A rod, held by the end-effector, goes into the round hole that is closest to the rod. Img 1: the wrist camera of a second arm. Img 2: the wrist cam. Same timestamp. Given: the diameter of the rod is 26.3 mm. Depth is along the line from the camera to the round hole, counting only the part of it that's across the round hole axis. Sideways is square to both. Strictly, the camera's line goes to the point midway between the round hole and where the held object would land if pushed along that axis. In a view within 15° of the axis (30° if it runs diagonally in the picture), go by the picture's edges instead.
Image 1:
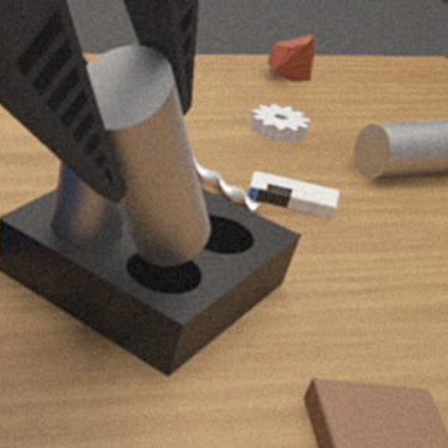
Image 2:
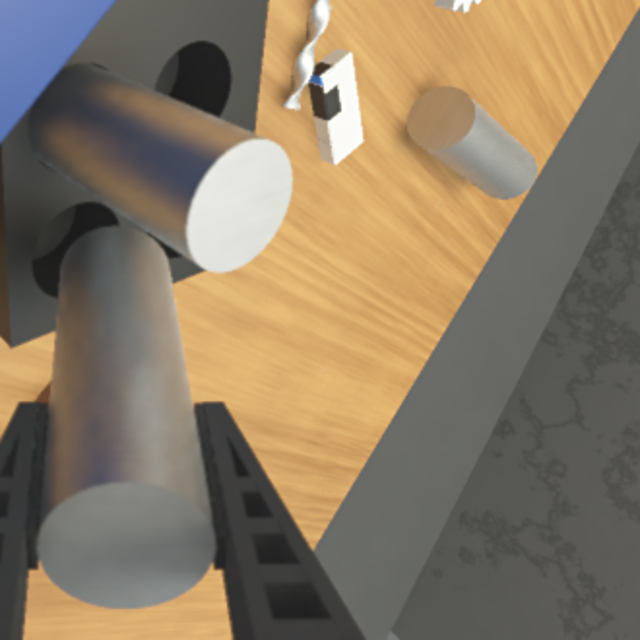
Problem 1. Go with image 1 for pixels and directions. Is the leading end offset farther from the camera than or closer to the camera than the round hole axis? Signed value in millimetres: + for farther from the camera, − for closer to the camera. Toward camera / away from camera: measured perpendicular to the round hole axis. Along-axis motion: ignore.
0.7

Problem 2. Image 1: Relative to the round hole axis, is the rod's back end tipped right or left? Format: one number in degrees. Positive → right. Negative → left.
-16

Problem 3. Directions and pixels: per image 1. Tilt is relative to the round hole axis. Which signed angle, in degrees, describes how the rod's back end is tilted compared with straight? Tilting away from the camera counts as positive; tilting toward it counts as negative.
-31°

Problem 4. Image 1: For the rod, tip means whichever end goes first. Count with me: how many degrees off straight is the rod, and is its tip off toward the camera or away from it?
31 degrees, away from the camera.

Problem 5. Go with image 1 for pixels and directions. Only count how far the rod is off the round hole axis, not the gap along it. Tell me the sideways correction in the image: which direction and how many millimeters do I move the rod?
Right, 1.0 mm

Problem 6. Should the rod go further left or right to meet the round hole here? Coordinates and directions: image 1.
right
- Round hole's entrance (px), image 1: [164, 270]
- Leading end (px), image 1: [170, 231]
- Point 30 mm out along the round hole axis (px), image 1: [182, 197]
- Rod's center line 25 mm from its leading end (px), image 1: [157, 193]
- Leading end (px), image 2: [115, 274]
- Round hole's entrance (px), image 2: [78, 251]
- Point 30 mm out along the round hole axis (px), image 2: [150, 307]
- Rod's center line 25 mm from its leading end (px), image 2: [117, 337]
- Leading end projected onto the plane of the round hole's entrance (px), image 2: [78, 246]
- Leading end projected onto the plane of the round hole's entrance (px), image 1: [161, 269]
